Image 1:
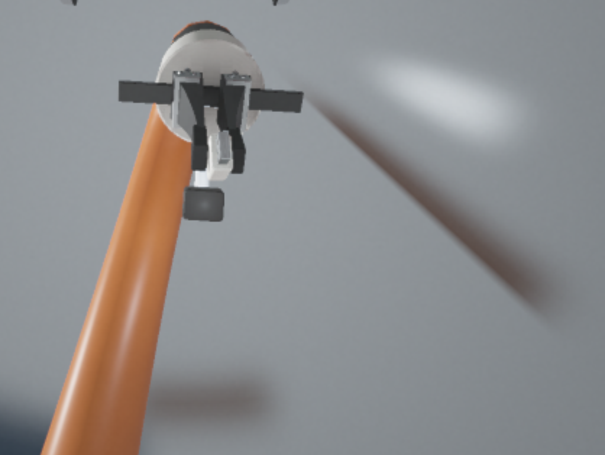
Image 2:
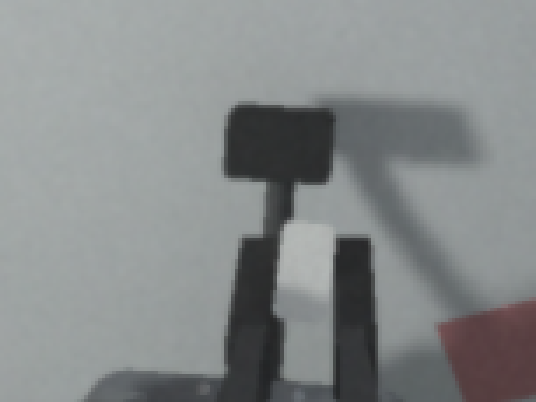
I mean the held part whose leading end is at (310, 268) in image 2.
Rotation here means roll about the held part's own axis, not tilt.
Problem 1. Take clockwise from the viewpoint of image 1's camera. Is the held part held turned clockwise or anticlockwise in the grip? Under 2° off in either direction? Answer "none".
Anticlockwise
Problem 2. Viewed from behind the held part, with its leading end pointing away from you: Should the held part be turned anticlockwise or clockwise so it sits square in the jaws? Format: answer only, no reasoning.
Anticlockwise
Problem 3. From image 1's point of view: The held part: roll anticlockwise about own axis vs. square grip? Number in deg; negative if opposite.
6.0
